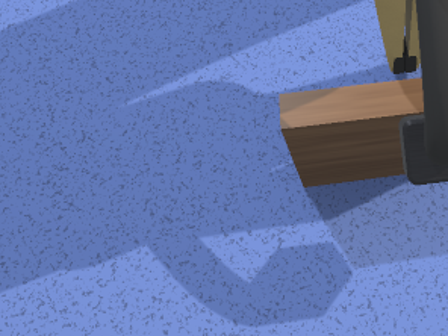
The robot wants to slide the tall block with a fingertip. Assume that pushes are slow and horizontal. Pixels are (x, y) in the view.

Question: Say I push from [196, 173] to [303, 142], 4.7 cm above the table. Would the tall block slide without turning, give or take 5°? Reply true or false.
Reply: true

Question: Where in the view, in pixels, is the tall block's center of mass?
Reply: [362, 136]

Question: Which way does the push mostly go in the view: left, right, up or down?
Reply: right
